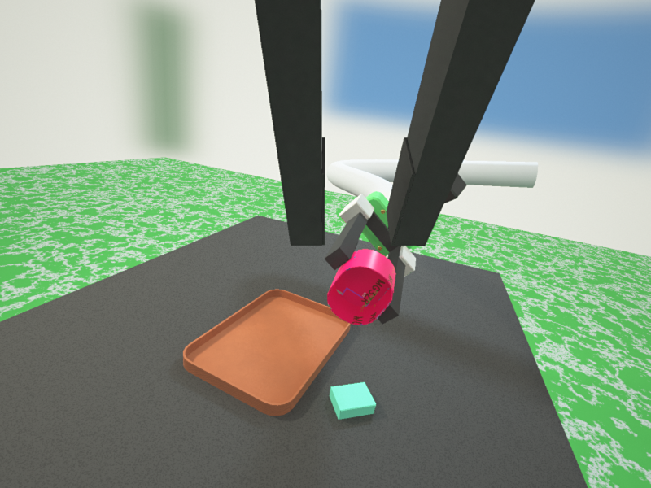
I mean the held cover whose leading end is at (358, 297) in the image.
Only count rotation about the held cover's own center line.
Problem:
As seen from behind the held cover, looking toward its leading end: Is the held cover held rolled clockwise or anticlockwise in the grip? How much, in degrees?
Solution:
Clockwise, 18 deg
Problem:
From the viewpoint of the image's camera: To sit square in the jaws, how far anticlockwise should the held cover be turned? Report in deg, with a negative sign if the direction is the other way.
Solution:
-18
